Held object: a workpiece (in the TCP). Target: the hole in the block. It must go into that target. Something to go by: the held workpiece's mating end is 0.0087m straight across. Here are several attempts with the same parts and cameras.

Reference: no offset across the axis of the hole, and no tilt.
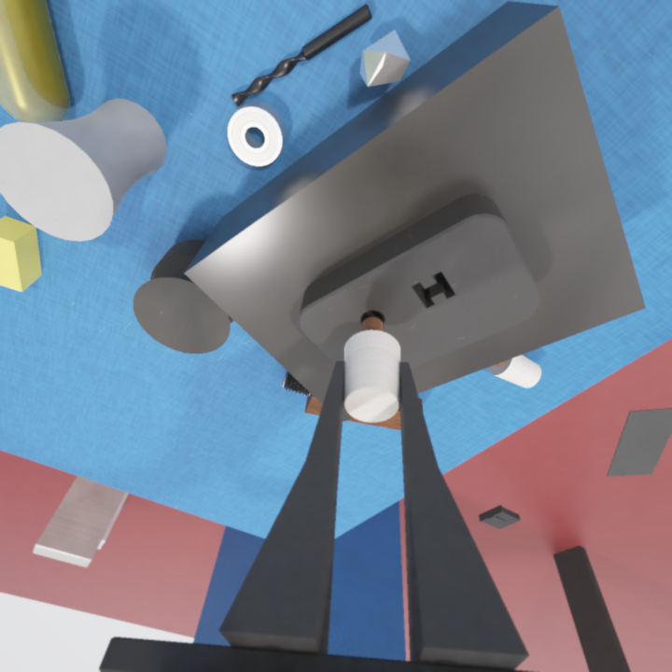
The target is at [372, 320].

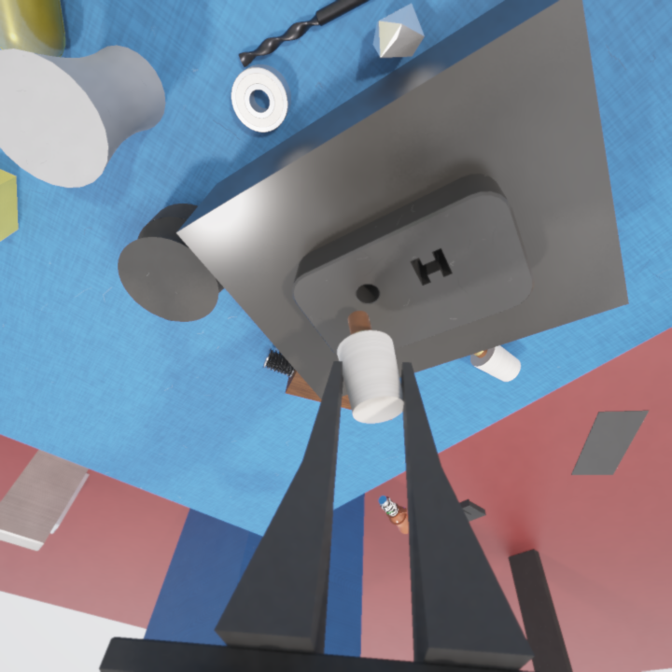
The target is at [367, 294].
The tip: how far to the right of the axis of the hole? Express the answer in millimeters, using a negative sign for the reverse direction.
-3.6

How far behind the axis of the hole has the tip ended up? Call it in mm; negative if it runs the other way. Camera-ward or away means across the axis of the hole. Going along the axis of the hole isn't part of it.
4.5

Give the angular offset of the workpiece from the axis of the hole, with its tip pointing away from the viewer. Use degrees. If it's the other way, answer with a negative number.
-10

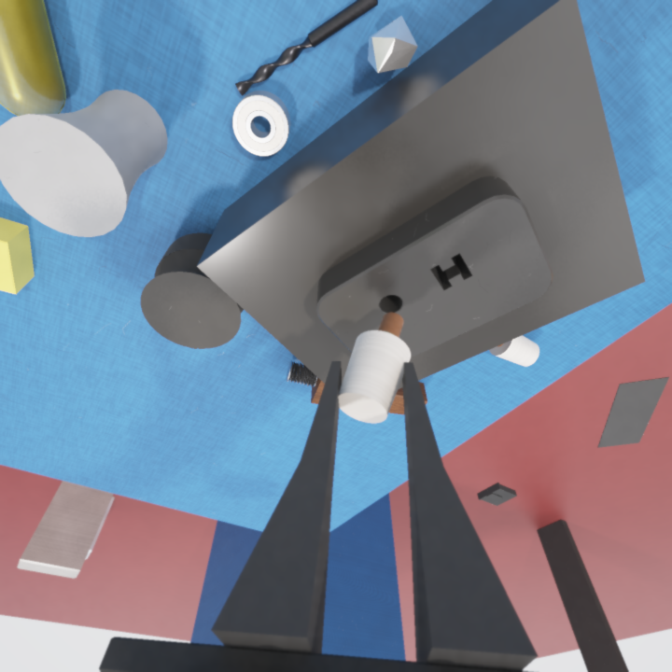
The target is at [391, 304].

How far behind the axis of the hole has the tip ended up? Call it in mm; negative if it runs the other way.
-1.4

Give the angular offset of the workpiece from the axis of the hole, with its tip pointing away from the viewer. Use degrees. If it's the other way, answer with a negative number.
-5

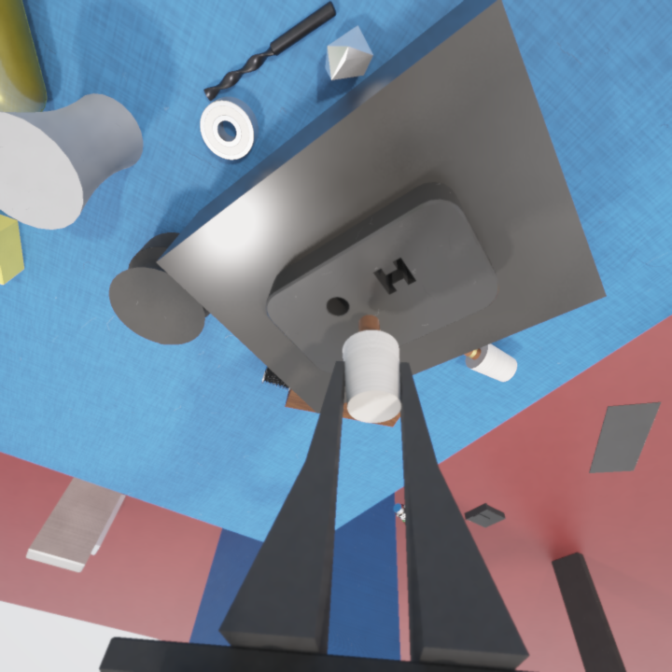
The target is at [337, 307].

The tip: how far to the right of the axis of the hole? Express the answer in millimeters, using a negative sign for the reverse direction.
13.6

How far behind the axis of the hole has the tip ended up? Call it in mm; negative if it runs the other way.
0.4

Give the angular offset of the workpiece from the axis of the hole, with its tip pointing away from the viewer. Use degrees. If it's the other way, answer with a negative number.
-4
